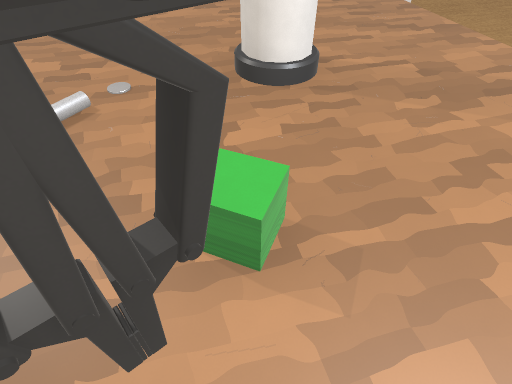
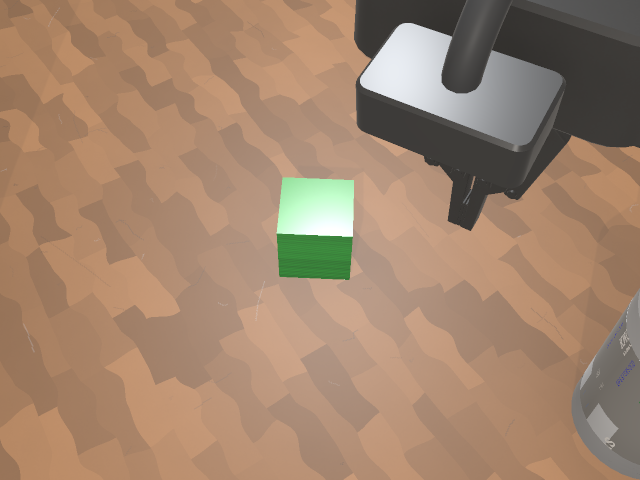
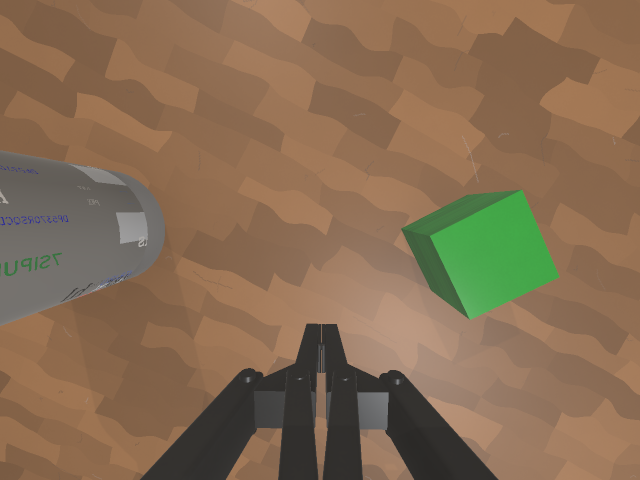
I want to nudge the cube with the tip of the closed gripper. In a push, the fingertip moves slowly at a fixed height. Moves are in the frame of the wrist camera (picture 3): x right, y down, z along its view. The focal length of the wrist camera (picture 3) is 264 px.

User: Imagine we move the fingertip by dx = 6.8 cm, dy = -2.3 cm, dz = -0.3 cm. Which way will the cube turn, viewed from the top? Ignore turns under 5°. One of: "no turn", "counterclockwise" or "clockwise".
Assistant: counterclockwise

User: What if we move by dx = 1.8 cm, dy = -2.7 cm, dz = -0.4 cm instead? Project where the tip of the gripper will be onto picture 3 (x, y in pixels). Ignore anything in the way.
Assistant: (363, 277)
